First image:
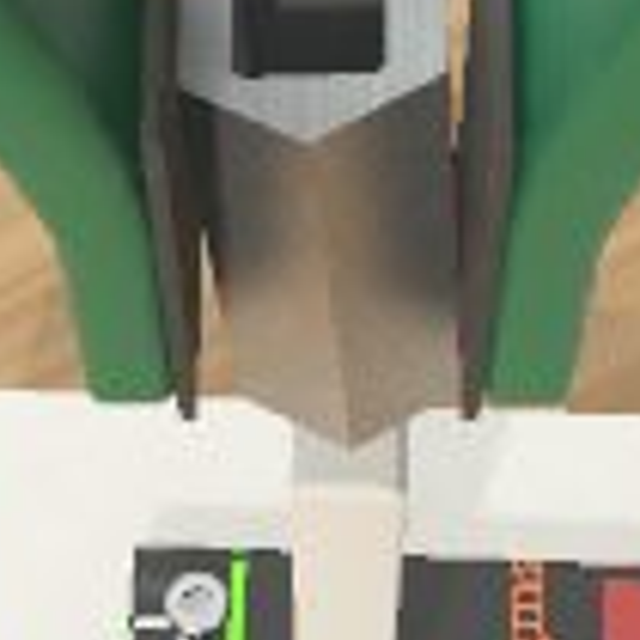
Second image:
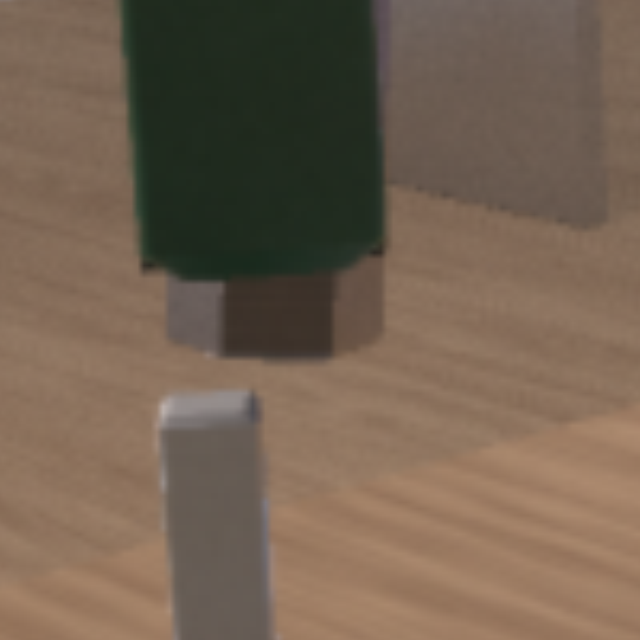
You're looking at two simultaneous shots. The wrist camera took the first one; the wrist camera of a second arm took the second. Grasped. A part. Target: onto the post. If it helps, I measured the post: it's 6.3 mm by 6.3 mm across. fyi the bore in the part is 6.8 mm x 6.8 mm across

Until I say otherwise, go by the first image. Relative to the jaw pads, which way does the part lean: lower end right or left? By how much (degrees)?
Right, 4.3°
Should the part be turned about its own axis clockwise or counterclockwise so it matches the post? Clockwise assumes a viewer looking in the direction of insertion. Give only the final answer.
Clockwise
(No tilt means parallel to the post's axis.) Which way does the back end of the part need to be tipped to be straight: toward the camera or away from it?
The back end needs to be tipped toward the camera.
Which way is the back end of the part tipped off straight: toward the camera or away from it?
The back end is tipped away from the camera.
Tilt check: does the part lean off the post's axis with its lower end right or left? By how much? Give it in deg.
Right, 4.4°
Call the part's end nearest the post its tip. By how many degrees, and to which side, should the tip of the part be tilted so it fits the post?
4.4° to the left
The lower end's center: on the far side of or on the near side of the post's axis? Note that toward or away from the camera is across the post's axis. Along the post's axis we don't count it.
Far side
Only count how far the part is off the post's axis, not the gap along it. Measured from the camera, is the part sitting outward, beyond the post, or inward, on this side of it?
Outward
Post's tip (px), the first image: (350, 442)
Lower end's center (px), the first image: (351, 339)
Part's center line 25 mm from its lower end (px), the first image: (313, 50)
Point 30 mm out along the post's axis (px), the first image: (356, 165)
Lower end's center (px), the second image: (274, 343)
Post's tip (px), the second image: (208, 402)
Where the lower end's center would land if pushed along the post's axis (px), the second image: (278, 397)
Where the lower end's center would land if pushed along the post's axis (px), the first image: (351, 368)
